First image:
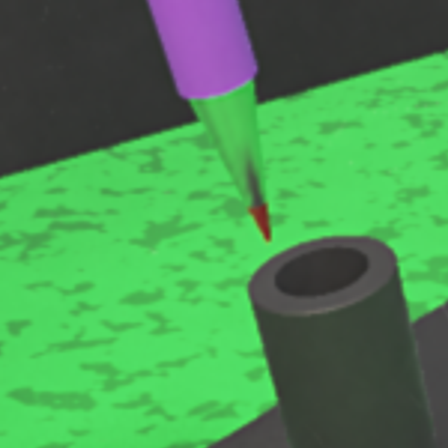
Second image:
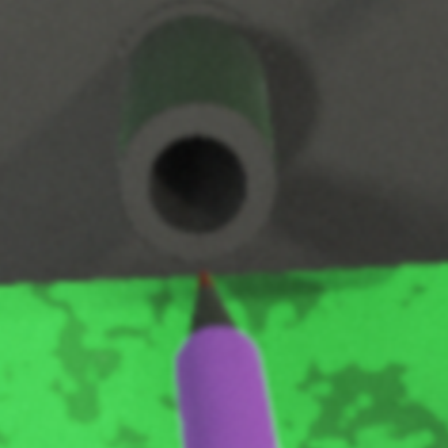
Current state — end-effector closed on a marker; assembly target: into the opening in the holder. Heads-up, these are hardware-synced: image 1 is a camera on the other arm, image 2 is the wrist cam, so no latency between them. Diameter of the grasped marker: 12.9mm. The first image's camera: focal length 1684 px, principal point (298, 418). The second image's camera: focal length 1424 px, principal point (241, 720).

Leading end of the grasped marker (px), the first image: (268, 240)
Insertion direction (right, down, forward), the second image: [-0.04, -0.68, 0.73]
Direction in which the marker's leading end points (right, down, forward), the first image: [0.26, 0.79, 0.56]
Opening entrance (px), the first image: (321, 271)
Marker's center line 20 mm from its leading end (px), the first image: (235, 136)
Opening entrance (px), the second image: (197, 185)
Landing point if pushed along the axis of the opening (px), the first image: (271, 250)
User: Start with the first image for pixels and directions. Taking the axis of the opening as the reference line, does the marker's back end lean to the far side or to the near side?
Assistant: Near side
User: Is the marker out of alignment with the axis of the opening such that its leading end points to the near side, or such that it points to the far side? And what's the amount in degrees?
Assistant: Far side, 2°
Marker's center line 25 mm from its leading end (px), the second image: (215, 349)
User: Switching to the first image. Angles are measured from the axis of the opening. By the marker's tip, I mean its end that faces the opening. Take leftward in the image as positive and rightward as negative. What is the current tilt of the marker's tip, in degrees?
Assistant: -3°
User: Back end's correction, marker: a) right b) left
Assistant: a
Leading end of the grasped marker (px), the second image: (203, 274)
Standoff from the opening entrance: 2 mm
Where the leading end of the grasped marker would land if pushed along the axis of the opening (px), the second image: (203, 269)
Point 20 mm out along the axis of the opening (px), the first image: (294, 161)
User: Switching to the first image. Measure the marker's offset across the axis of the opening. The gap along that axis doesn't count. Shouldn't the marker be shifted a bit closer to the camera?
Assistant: Yes
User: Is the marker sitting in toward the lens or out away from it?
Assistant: out
